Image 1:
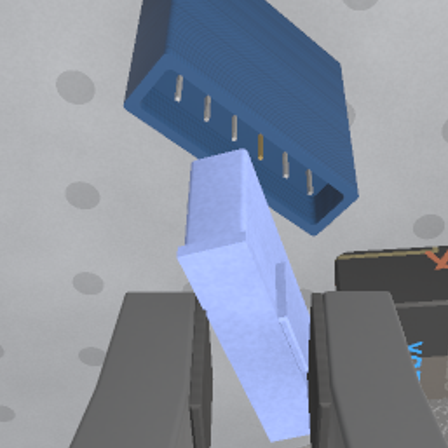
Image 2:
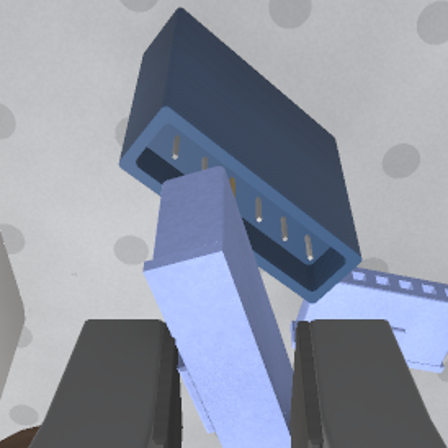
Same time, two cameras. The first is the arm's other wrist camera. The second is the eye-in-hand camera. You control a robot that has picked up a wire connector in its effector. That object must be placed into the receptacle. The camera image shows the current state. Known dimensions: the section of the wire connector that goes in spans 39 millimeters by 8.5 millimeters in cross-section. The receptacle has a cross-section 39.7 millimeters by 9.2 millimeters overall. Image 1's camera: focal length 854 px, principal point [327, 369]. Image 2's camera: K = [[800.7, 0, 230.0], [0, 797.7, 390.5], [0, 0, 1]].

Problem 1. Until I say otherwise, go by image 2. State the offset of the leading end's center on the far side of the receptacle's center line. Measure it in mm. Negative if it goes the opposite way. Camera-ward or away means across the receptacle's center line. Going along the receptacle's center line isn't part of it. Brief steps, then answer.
Image 2: leading end at [235, 292], receptacle at [245, 214]
Image 1: leading end at [258, 254], receptacle at [247, 153]
Let g be the gap along the axis, d the offset away from image 2's camera, and s the offset to the right in image 2
s ≈ -1.8 mm
In image 2 it looks 10.9 mm out along the axis: 0.5 g + 0.87 d + 0.01 s = 10.9
In image 1 it looks 15.4 mm out along the axis: 0.56 g - 0.83 d + 0.04 s = 15.4
Solving: g = 25.0 mm, d = -1.8 mm
Final answer: -1.8
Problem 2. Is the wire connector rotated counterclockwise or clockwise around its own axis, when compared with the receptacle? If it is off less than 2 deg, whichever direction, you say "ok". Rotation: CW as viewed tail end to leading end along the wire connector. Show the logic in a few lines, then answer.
Across its leading end, its midline runs from [207, 299] to [264, 285]
Matched to the receptacle, that would run from [217, 310] to [255, 273]
So it's rolled about 33° clockwise
Final answer: Clockwise
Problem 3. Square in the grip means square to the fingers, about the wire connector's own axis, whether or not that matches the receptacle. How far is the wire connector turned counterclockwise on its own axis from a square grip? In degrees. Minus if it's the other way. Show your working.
Across its leading end, its midline runs from [207, 299] to [264, 285]
Square in the fingers, that would run from [206, 292] to [265, 292]
So it's rolled about 17° counterclockwise
Final answer: +17
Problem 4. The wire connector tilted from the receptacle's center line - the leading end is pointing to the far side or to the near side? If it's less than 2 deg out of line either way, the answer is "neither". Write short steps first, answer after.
If it were straight, the wire connector would be seen about 35° from end-on
It's seen about 35° from end-on
Its tail end leans 35 - 35 = 0°
Final answer: neither
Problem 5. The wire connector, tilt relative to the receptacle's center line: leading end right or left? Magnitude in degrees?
0 deg
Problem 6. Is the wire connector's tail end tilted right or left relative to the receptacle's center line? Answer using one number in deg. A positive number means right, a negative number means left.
0
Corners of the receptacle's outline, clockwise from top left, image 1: [169, 66], [346, 196], [313, 226], [137, 105]
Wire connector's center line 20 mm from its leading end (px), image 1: [259, 345]
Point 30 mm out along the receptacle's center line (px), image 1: [247, 266]
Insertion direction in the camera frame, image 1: [-0.06, -0.75, 0.66]
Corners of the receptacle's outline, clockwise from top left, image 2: [167, 121], [349, 260], [312, 293], [132, 163]
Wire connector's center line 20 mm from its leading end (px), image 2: [236, 385]
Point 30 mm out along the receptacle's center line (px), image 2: [249, 323]
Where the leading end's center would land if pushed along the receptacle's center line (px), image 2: [235, 204]
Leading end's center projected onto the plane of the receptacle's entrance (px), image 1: [258, 162]
